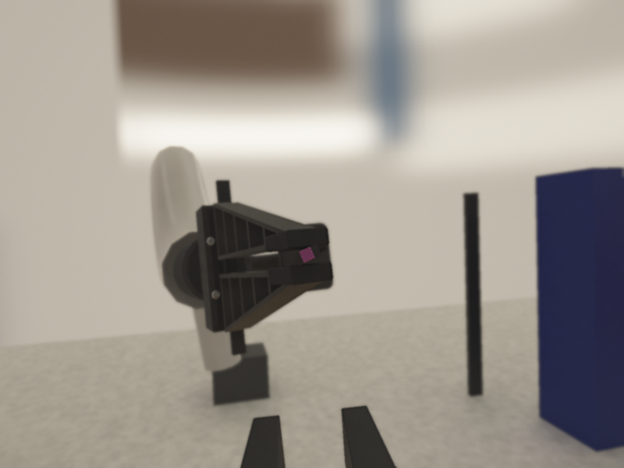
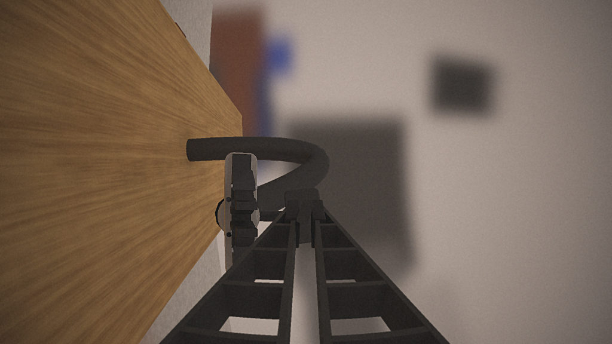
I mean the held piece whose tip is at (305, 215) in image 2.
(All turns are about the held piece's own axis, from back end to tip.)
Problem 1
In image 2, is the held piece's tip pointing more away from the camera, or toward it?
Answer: Away
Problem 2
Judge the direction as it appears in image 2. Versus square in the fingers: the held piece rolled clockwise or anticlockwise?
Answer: Clockwise
